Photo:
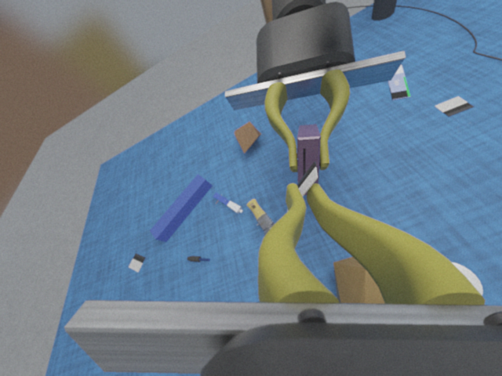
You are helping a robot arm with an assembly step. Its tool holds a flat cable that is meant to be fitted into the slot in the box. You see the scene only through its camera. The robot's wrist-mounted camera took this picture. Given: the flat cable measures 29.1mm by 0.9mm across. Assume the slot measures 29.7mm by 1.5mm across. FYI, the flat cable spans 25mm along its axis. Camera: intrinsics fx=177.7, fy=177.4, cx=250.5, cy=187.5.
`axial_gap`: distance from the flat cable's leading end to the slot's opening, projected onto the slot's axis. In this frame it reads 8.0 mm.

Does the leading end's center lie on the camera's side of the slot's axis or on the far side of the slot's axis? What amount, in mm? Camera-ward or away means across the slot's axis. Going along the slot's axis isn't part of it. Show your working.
Leading end at (301, 178), slot at (304, 169)
Gap along the axis ≈ 8.0 mm
Pushed straight in, it lands at (301, 174)
Its miss has a component of 4.5 px away from the camera
Scale that way ≈ 1.31 px/mm
Offset = 4.5 / 1.31 = 3.4 mm
Final answer: 3.4 mm to the far side

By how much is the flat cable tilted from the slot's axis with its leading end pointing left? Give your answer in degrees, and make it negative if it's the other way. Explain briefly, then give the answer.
Leading end at (301, 178)
10 mm back along its center line: (301, 185)
If it were straight, that would be at (301, 185)
The difference has a component of 0.0 px left
At about 1.66 px/mm, that's 0.0 / 1.66 = 0.0 mm
Its rear end leans asin(0.0 / 10) = 0° that way
Final answer: 0

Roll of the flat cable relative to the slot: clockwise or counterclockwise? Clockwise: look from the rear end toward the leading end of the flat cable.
clockwise

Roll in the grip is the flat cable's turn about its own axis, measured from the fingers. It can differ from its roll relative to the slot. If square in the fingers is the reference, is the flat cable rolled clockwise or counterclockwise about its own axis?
clockwise

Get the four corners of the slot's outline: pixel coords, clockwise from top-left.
(303, 148), (305, 148), (305, 188), (303, 188)

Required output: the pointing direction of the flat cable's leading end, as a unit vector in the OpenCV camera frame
[0.26, -0.46, 0.85]

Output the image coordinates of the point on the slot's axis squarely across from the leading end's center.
(304, 174)
